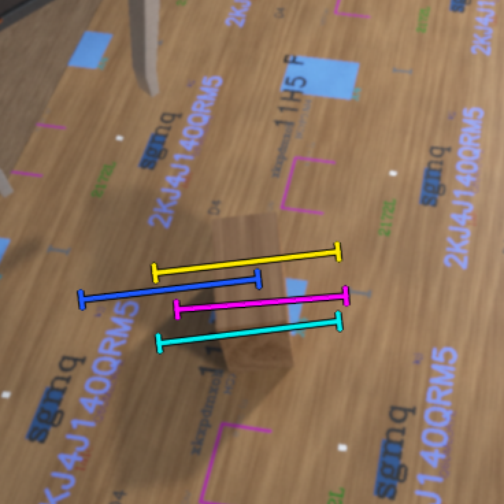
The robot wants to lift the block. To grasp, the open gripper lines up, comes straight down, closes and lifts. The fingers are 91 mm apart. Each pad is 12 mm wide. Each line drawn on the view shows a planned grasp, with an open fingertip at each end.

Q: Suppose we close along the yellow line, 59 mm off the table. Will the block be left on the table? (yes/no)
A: yes
